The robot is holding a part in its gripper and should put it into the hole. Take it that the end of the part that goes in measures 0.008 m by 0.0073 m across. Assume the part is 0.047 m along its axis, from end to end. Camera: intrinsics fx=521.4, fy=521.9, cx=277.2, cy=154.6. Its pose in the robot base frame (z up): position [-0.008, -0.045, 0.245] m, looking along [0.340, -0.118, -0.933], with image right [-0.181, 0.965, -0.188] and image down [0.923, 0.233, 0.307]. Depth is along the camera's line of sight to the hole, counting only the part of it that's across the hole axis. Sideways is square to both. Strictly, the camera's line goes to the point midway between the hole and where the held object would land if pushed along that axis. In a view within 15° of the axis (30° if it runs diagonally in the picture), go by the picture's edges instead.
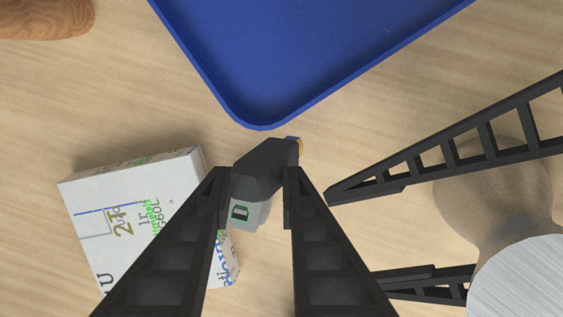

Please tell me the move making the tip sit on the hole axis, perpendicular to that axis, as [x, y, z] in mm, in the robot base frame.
[46.4, -20.7, 0.0]
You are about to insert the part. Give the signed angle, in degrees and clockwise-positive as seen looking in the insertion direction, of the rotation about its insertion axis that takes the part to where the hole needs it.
+10°
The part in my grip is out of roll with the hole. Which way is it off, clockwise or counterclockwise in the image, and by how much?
Counterclockwise, by 10°.
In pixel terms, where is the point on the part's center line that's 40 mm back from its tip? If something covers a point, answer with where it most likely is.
(251, 180)
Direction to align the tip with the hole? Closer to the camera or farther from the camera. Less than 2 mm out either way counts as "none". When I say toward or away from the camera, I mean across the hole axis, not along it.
farther
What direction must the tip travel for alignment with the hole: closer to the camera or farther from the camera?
farther
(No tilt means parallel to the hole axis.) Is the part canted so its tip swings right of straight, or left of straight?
Right
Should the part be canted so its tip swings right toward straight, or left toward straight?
Left
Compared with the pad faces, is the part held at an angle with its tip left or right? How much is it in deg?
right, 22°
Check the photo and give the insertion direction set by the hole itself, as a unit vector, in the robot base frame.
[0.00, 0.00, -1.00]
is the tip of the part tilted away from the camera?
no
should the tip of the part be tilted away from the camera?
yes
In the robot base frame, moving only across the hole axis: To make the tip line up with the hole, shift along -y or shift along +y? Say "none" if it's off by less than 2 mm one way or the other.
-y
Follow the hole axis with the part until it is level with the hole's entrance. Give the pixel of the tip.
(301, 130)
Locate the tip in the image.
(294, 144)
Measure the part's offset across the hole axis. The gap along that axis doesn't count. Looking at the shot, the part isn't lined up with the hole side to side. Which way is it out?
Right
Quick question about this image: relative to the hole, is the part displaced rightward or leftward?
It's displaced rightward.
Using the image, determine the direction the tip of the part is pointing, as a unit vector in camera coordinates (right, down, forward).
[0.38, -0.32, 0.87]
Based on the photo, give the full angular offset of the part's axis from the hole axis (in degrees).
12°
